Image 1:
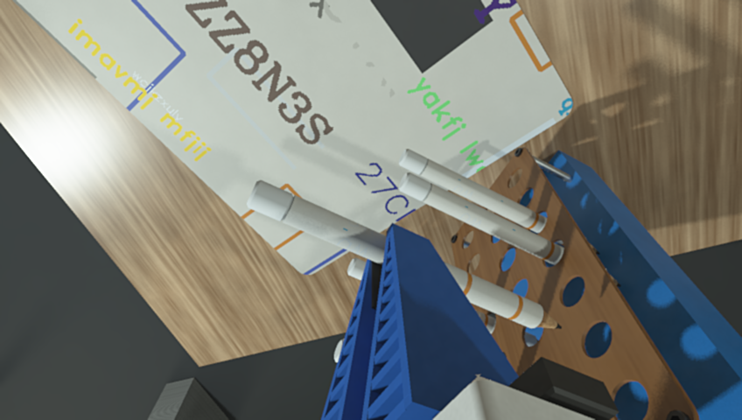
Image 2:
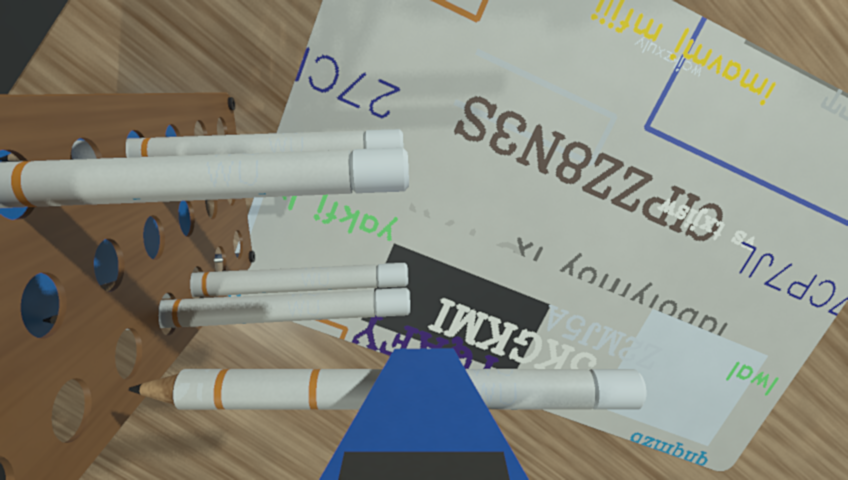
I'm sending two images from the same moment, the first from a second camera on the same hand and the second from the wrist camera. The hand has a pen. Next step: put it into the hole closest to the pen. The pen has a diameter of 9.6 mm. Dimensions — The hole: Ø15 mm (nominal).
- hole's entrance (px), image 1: (596, 338)
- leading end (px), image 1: (560, 327)
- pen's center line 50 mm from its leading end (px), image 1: (453, 280)
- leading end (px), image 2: (129, 389)
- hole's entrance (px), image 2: (72, 409)
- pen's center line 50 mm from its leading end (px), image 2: (331, 389)
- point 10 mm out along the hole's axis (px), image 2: (114, 407)
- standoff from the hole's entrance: 13.0 mm
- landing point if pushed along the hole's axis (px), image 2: (75, 392)
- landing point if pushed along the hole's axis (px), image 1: (587, 339)

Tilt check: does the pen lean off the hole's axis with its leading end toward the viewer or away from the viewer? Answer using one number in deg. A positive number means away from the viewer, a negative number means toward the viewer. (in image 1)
4

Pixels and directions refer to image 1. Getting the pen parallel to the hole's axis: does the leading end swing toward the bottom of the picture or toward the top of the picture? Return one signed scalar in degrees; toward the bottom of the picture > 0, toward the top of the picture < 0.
0

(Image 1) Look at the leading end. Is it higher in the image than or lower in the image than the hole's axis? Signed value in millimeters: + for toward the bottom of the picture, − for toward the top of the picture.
1.6

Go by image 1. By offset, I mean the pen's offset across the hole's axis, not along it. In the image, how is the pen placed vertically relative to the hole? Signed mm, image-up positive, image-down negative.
-1.6 mm

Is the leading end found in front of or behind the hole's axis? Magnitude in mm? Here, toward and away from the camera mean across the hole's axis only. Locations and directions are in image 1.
behind, 3.8 mm

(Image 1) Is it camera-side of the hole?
No.

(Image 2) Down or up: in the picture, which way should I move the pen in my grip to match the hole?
down

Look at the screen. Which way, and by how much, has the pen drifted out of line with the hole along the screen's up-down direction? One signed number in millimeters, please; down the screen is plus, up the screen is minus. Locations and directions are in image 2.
-4.1 mm

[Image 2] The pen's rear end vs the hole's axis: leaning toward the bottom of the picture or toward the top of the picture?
down
